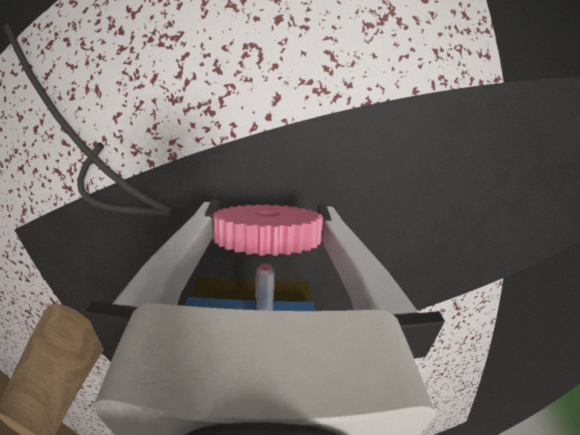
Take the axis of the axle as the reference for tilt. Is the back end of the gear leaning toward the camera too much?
No
